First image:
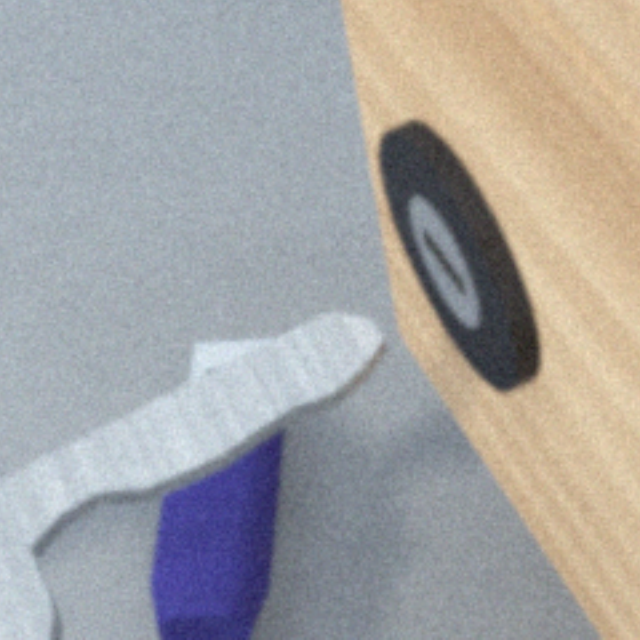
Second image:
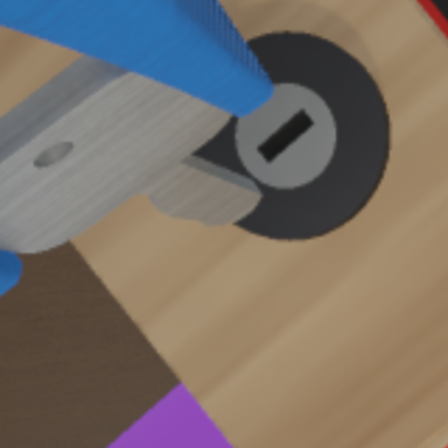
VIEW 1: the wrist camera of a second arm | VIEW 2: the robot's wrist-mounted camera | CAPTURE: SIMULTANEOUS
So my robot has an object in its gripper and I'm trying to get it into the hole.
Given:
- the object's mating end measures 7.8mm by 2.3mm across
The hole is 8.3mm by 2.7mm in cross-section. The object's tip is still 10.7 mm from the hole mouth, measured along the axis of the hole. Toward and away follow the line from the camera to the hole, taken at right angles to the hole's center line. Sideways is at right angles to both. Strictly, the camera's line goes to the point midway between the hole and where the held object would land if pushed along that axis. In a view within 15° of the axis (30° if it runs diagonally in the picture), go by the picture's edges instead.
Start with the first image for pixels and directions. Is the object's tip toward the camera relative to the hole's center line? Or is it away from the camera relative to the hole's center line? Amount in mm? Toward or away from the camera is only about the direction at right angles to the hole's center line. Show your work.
The first image: tip at (379, 335), hole at (444, 261)
The second image: tip at (240, 208), hole at (285, 136)
Let g be the gap along the axis, d the offset away from the first image's camera, and s the offset downward in the first image
s ≈ 3.4 mm
In the first image it looks 7.9 mm out along the axis: 0.97 g + 0.24 d = 7.9
In the second image it looks 10.7 mm across the axis (down is positive): -0.87 d + 0.5 s = 10.7
Solving: g = 10.7 mm, d = -10.3 mm
Answer: toward, 10.3 mm
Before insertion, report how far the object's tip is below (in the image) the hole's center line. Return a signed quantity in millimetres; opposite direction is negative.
+3.4
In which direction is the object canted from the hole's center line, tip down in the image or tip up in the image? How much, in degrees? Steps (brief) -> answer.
Tip at (379, 335)
30 mm back along its center line: (54, 506)
If it were straight, that would be at (51, 500)
The difference has a component of 6.6 px down in the image
At about 12.37 px/mm, that's 6.6 / 12.37 = 0.5 mm
Its back end leans asin(0.5 / 30) = 1° that way, so its tip points up in the image
Answer: up, 1°
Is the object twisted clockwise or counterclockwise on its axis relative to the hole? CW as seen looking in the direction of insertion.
clockwise
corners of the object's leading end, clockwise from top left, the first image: (372, 318), (384, 338), (386, 352), (374, 332)
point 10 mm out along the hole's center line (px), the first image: (351, 307)
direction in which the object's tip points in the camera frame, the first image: [0.85, -0.40, 0.34]
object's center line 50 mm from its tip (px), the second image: (65, 147)
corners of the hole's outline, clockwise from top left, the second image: (256, 148), (302, 107), (315, 123), (268, 164)
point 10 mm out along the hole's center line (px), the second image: (263, 124)
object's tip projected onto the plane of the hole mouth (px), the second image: (264, 215)
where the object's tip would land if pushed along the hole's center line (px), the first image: (485, 282)
